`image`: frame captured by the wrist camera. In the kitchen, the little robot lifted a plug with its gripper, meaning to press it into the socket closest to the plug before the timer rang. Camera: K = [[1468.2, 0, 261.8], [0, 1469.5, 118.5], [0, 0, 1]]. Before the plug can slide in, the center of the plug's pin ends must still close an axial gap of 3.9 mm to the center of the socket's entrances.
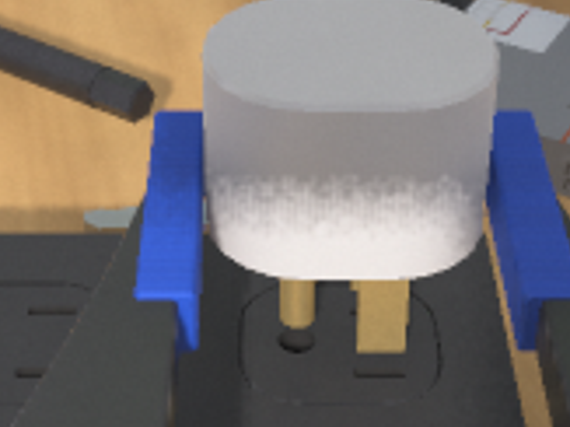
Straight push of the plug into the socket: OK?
Yes. It's lined up and straight, so push it straight in.
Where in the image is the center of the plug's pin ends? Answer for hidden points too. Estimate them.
(339, 318)
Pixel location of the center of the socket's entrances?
(339, 340)
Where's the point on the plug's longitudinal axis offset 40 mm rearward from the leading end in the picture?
(349, 69)
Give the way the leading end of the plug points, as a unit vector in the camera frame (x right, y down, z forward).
[0.00, 0.84, 0.55]
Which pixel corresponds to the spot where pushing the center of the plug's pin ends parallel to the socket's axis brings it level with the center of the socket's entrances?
(339, 340)
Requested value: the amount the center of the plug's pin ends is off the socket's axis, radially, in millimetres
0.0 mm
